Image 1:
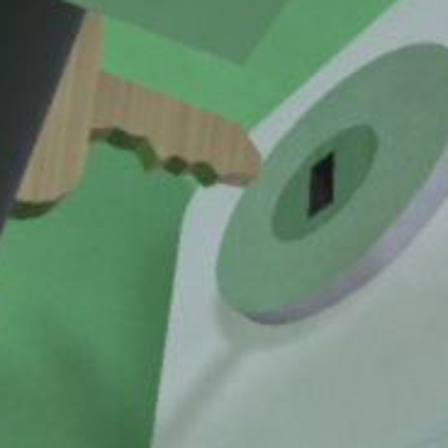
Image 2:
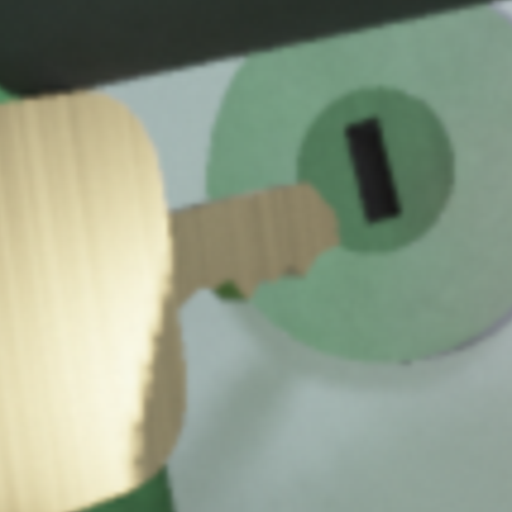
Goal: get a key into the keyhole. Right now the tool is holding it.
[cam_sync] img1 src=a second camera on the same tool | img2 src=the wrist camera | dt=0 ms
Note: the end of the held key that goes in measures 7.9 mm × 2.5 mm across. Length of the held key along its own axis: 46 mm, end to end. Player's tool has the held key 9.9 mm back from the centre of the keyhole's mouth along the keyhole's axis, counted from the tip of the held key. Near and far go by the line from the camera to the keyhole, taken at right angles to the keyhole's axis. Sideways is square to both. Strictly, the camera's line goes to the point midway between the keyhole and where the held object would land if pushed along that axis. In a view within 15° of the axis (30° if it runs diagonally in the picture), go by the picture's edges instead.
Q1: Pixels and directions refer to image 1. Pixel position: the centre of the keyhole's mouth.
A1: (321, 184)
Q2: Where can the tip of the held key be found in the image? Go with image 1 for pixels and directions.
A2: (252, 172)
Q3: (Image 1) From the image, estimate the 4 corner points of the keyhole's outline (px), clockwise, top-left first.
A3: (310, 167), (335, 148), (333, 202), (308, 220)
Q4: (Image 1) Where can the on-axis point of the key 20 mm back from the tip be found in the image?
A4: (86, 110)
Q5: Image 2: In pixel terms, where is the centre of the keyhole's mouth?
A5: (372, 170)
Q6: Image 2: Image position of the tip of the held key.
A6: (323, 229)
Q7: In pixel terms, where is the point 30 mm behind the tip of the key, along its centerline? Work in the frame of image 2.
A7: (54, 300)
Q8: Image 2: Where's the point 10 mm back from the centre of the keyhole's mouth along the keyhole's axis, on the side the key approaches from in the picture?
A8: (310, 163)
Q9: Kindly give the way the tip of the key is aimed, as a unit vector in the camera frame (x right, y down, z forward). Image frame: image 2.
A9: [0.76, -0.15, 0.63]
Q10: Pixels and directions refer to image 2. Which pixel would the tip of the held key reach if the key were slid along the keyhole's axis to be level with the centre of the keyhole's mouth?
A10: (384, 232)
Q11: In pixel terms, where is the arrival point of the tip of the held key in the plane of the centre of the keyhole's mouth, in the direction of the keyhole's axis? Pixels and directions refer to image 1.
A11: (318, 218)
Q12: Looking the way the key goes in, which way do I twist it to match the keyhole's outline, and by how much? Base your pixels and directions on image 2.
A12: Counterclockwise, 12°
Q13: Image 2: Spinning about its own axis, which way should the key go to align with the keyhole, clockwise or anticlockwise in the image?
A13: It should go anticlockwise.
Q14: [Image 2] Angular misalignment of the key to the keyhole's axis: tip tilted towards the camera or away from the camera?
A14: Towards
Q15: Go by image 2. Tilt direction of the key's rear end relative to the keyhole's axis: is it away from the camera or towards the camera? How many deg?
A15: Away, 5°
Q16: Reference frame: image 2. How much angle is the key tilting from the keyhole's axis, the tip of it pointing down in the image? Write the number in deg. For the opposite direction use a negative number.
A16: -11
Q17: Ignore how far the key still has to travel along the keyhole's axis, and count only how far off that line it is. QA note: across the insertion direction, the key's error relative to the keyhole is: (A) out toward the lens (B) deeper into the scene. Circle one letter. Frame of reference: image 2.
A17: A
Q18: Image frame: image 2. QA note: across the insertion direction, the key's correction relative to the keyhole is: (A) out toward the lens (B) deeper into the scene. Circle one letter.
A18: B
